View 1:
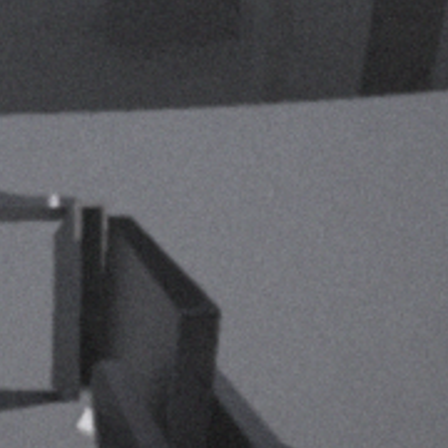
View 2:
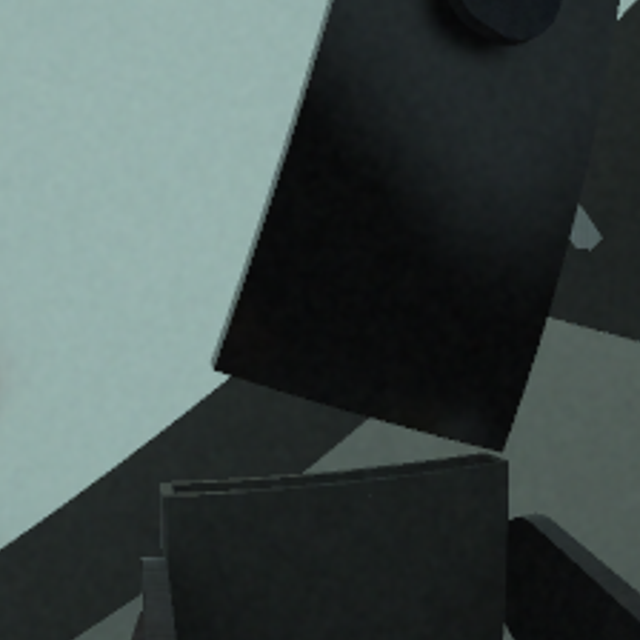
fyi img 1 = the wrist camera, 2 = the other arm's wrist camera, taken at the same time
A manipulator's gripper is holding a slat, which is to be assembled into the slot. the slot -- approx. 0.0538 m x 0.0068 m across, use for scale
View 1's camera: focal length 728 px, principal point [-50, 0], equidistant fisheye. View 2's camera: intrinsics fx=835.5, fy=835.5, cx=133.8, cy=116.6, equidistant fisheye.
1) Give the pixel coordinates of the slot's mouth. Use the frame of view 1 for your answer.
[92, 294]
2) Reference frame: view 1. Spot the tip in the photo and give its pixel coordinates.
[113, 308]
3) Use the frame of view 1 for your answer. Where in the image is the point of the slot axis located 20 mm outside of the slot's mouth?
[105, 286]
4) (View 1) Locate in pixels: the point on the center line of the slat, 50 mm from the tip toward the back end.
[138, 369]
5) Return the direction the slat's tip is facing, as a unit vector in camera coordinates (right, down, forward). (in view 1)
[0.11, 0.15, 0.98]
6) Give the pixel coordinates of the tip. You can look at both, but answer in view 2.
[360, 412]
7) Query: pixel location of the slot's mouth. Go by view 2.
[338, 477]
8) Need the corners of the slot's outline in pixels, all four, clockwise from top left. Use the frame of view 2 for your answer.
[171, 484], [480, 455], [497, 461], [173, 493]
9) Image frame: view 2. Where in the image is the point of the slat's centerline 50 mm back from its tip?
[448, 132]
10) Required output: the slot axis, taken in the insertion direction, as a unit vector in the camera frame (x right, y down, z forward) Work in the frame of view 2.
[0.03, 0.98, -0.22]
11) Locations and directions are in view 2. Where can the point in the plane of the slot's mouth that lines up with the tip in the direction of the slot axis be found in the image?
[361, 469]
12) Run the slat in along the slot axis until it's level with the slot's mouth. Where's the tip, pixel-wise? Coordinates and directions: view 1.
[106, 311]
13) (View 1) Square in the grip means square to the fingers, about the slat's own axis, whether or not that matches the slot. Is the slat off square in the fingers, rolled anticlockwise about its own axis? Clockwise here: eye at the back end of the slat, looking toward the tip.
no
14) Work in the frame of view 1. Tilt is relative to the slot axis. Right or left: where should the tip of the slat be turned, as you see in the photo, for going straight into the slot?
left
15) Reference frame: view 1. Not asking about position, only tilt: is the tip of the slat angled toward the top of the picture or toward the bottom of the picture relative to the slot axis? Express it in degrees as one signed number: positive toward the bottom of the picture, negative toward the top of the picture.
-20
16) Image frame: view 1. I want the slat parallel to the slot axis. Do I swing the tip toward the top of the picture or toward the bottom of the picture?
down
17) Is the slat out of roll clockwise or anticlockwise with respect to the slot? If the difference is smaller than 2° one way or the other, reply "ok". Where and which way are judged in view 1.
ok
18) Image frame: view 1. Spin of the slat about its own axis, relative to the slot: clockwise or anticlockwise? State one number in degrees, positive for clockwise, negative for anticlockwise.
+1
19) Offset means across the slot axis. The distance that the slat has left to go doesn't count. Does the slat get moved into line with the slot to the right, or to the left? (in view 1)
left
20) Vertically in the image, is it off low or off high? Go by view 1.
Low
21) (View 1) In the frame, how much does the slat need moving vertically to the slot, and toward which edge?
5.4 mm, toward the top edge
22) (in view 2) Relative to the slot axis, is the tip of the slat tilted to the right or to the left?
left
